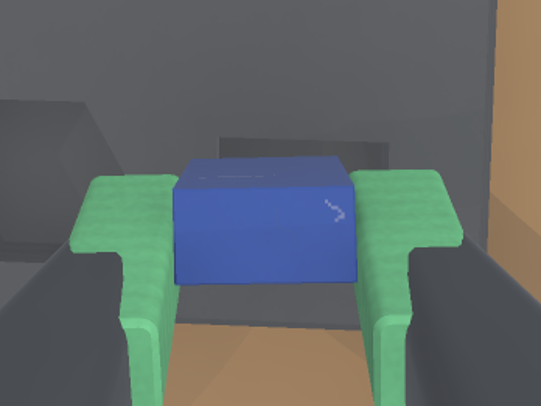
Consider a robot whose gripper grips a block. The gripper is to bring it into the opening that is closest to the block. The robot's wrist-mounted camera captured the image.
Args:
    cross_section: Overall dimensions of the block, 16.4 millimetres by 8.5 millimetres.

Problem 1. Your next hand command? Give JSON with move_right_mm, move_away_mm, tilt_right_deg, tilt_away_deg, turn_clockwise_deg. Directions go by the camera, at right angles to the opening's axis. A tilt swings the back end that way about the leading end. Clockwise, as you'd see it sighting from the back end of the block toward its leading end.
{"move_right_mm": 4.1, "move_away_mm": 0.9, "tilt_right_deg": 0, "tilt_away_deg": 7, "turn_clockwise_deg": 3}

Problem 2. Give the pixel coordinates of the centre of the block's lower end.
[265, 195]

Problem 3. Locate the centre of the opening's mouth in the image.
[301, 191]

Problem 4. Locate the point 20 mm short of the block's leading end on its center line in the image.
[264, 229]

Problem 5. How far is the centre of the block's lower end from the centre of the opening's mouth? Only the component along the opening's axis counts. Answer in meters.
0.004 m

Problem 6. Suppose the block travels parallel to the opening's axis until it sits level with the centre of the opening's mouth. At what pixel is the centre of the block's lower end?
[265, 185]

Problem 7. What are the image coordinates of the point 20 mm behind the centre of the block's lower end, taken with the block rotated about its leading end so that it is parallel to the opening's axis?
[265, 255]
